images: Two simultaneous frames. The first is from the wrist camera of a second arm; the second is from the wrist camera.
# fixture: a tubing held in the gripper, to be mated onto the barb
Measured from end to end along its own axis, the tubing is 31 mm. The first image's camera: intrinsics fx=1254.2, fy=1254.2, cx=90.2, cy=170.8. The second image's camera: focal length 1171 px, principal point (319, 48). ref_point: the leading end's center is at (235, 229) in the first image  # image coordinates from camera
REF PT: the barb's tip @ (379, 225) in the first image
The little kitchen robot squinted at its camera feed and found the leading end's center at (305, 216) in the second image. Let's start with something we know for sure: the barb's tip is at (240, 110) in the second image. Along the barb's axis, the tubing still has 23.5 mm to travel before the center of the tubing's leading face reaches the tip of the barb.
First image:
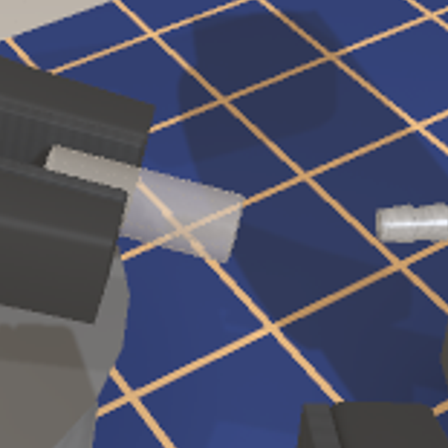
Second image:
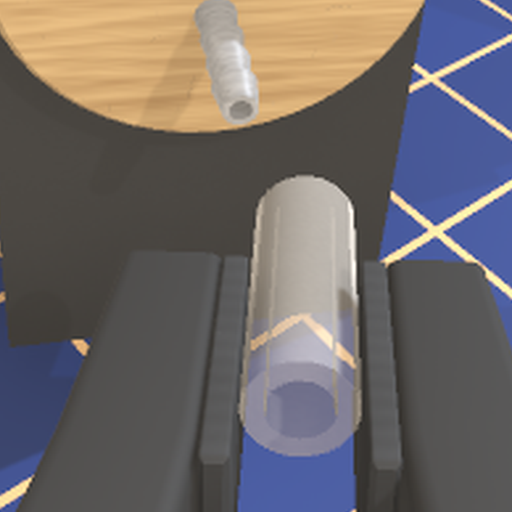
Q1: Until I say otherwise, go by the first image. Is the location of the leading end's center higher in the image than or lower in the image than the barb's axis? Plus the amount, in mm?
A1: 0 mm
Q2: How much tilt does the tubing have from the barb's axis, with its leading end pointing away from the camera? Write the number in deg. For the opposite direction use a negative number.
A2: -2.3
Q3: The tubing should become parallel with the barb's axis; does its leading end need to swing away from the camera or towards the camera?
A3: away
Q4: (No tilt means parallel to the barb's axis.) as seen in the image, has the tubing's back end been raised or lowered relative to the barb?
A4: it's been raised.
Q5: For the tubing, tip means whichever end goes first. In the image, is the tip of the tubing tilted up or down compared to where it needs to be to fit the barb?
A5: down
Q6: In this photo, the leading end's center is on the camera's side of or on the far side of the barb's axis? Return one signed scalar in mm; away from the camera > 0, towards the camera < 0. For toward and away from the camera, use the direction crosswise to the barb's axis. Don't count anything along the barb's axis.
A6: -5
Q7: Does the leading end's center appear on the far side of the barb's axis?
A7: no
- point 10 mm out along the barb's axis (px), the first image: (316, 227)
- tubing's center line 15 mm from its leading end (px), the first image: (142, 204)
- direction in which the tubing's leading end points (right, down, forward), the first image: [0.96, 0.26, -0.07]
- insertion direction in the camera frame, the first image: [1.00, -0.04, -0.02]
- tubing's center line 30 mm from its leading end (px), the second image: (300, 402)
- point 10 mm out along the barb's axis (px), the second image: (254, 162)
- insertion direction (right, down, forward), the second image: [-0.22, -0.60, 0.77]
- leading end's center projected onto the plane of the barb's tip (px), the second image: (266, 87)
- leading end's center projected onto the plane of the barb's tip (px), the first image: (385, 223)
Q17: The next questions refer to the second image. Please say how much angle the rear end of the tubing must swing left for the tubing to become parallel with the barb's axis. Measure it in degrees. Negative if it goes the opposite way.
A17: -10.3
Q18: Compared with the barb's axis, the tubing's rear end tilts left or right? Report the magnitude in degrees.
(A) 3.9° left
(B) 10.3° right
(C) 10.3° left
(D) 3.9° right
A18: C
